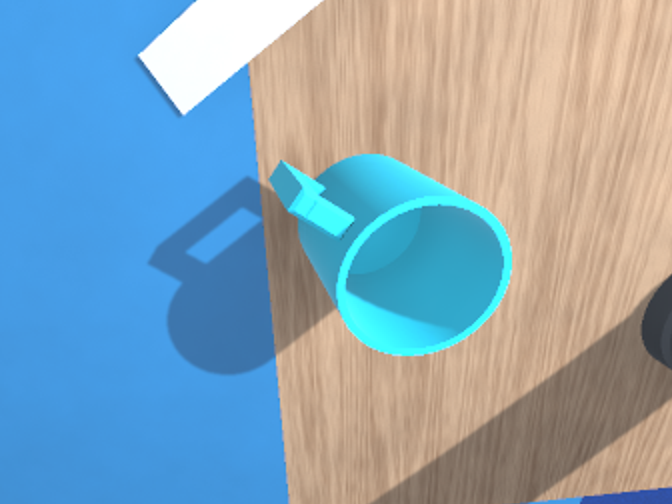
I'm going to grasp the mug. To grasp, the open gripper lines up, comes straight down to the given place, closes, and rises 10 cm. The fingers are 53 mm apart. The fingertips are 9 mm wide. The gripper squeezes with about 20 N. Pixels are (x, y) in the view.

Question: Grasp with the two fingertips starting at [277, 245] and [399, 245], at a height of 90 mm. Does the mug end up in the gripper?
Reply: Yes
